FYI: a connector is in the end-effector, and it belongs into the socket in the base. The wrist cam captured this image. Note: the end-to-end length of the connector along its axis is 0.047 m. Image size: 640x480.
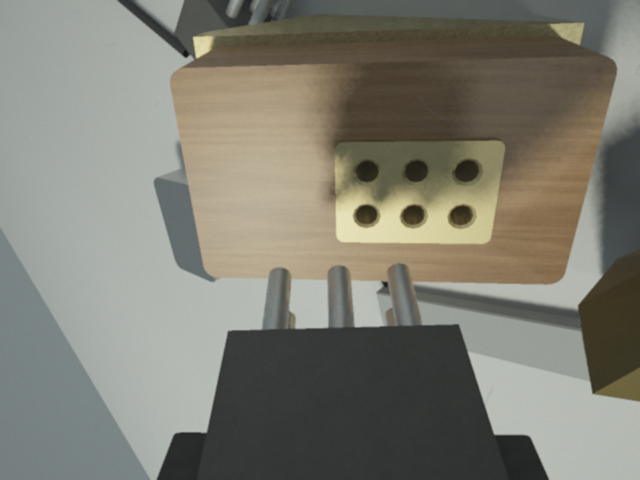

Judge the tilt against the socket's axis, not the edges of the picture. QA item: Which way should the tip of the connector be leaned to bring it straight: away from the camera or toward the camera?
The tip should be leaned 6.2° away from the camera.
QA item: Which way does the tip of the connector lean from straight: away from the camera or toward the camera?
The tip leans 6.2° toward the camera.
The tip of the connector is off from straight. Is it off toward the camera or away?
toward
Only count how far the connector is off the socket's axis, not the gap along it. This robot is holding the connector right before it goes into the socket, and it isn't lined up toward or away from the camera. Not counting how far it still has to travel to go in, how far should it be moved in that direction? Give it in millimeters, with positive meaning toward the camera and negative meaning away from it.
+8.4 mm
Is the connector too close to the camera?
No.
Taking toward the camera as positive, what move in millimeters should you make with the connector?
8.4 mm
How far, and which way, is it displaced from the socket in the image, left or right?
18.1 mm left
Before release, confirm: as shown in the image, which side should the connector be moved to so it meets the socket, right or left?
Right
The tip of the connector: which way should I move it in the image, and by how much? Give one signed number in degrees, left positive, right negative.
-4.4°
